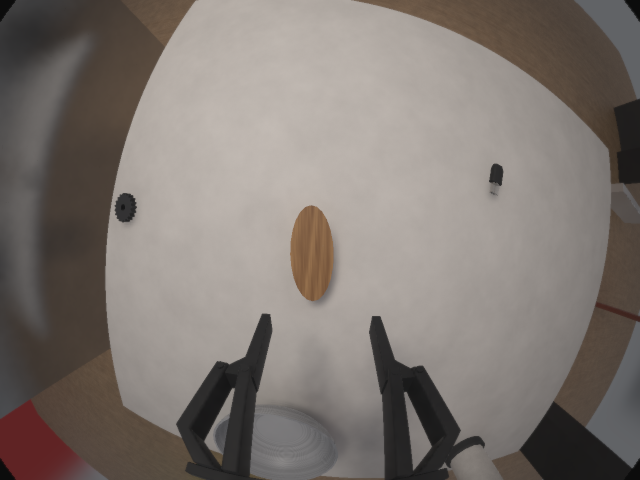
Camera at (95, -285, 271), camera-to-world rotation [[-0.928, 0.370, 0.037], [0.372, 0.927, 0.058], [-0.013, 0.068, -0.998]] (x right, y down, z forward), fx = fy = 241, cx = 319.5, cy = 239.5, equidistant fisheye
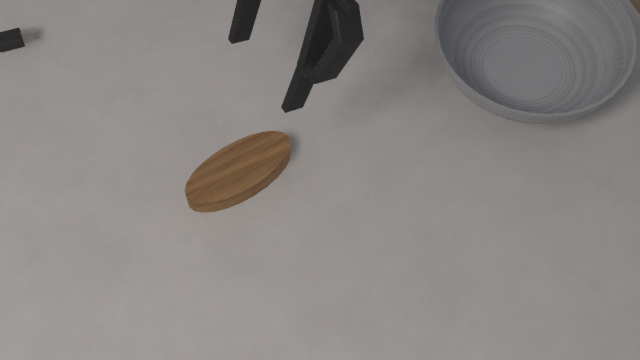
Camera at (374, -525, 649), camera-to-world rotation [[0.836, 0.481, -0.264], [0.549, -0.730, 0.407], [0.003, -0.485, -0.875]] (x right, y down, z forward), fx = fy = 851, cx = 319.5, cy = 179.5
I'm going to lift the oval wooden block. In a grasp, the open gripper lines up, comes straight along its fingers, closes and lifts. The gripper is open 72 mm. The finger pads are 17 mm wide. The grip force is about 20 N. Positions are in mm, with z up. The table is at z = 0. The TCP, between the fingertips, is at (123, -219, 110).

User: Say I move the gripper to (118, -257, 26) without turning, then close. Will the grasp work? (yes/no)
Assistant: no

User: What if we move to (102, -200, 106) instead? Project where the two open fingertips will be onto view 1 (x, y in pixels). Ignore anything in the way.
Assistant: (308, 333) and (401, 331)

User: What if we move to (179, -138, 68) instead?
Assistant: (265, 386) and (334, 390)

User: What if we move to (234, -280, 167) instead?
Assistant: (89, 308) and (159, 328)

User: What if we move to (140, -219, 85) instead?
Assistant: (259, 316) and (345, 320)

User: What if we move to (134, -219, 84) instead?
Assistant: (266, 314) and (352, 317)

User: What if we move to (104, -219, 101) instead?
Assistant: (296, 310) and (391, 310)

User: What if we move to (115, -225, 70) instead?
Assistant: (285, 295) and (367, 297)

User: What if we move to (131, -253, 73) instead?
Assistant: (255, 273) and (340, 275)
